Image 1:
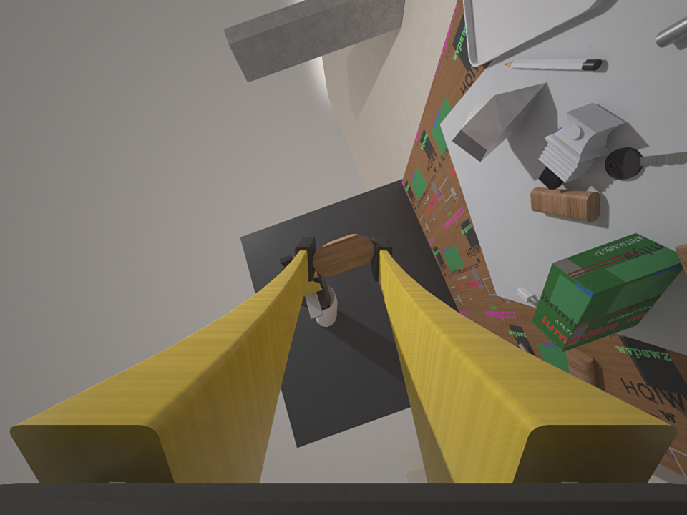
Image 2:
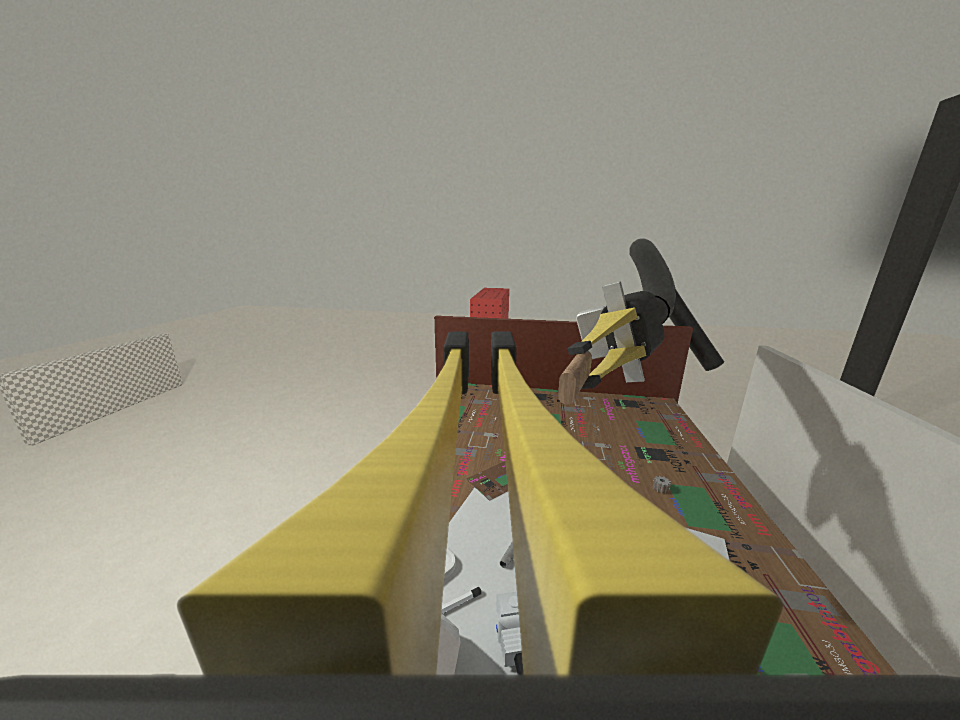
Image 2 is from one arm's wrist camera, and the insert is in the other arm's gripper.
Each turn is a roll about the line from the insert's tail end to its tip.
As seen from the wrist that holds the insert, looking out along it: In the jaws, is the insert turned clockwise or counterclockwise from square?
counterclockwise

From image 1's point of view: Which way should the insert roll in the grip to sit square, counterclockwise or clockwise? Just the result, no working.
clockwise

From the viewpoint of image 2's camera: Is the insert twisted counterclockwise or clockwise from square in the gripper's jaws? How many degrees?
clockwise, 20°
